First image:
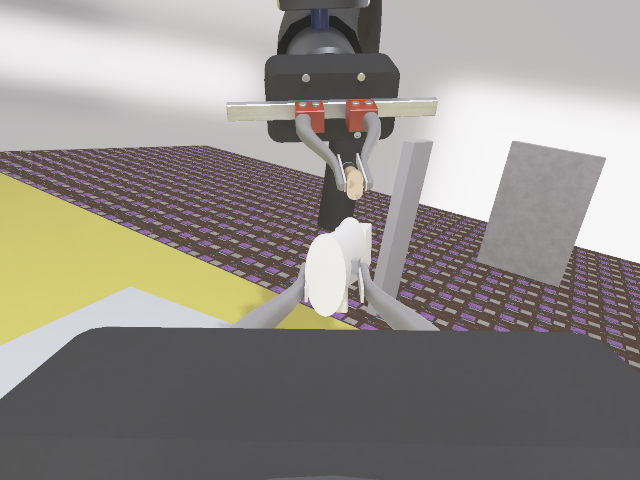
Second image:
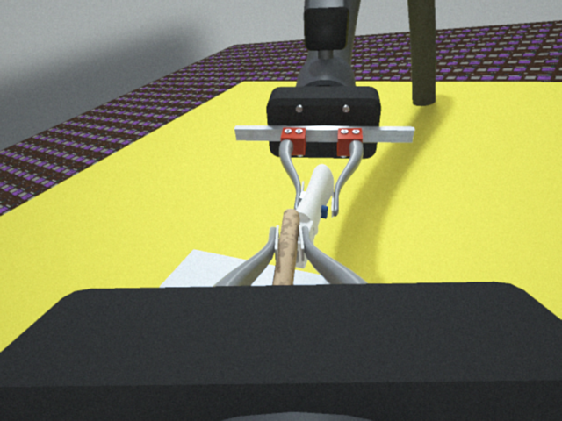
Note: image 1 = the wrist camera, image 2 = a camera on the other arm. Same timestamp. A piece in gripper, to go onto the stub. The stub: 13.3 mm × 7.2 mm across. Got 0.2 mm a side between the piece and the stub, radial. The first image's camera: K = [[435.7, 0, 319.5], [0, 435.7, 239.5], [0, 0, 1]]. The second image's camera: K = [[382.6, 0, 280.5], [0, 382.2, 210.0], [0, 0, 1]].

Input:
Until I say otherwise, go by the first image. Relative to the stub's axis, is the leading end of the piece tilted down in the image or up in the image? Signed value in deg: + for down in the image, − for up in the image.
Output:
+1

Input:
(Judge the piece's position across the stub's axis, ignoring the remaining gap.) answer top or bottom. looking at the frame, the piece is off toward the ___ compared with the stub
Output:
bottom

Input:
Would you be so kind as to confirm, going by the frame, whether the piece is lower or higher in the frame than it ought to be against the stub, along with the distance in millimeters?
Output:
Lower, 26.4 mm

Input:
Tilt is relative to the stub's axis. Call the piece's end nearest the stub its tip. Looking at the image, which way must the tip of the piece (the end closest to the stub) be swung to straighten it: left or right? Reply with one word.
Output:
left
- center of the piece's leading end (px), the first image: [357, 243]
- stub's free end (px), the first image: [355, 185]
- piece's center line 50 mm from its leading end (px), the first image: [330, 270]
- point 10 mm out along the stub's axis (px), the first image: [356, 187]
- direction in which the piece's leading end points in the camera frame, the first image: [0.27, -0.18, 0.95]
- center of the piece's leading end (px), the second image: [291, 254]
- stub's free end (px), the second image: [291, 219]
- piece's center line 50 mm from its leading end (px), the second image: [319, 191]
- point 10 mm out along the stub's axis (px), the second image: [293, 204]
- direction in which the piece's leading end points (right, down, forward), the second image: [-0.34, 0.66, -0.67]
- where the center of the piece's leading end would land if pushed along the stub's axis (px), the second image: [291, 257]
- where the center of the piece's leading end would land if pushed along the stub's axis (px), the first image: [357, 242]

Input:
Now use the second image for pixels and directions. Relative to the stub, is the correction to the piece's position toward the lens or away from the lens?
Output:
Toward the lens
